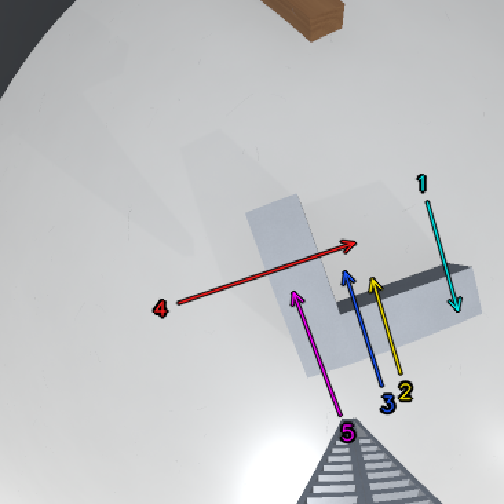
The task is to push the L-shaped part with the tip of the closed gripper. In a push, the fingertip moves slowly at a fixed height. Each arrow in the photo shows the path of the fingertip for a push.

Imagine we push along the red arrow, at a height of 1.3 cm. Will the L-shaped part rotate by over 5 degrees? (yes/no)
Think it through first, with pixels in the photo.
The push goes from (178, 302) to (354, 243).
In the photo, it goes mostly right.
The center of mass is at (352, 295).
The push's line passes above the center of mass.
Pushing right, above the center of mass, turns it clockwise.
Answer: yes
